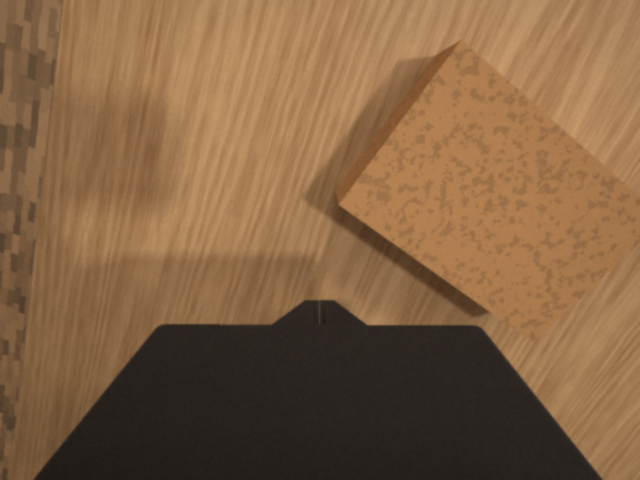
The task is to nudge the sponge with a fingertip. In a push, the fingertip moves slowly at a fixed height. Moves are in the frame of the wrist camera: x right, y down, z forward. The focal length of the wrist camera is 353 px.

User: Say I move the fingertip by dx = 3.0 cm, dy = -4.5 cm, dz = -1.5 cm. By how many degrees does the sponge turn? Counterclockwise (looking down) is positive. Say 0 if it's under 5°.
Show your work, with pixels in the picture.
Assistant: The push goes from (319, 304) to (402, 188).
In the picture, it goes mostly up.
The center of mass is at (485, 203).
The push's line passes left of the center of mass.
Pushing up, left of the center of mass, turns it clockwise.
Answer: -20

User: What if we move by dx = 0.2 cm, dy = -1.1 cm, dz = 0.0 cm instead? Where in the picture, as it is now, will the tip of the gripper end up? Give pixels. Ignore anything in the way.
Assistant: (324, 276)
